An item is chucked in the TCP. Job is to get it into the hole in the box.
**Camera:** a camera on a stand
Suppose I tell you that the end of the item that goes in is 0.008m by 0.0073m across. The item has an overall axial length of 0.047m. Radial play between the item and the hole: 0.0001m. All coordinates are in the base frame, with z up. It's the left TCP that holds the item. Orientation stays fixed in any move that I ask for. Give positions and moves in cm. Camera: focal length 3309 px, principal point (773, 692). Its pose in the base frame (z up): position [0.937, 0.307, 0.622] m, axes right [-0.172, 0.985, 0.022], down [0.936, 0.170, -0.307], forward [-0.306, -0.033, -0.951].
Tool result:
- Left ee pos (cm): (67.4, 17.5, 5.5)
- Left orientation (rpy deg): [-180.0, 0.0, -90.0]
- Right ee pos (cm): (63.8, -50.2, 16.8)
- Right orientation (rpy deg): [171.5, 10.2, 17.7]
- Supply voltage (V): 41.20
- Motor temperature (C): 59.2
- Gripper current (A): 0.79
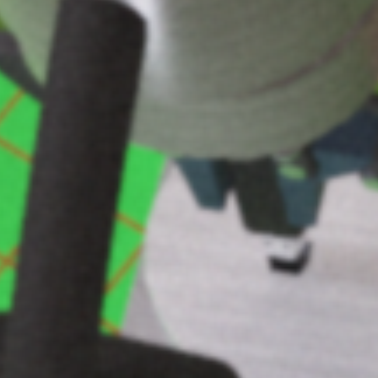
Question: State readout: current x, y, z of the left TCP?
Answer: (67.4, 17.5, 5.5)
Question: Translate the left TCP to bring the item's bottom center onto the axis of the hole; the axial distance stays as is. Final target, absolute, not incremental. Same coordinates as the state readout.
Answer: (67.4, 17.5, 5.5)
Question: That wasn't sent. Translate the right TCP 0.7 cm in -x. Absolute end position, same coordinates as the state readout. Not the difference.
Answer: (63.1, -50.2, 16.8)
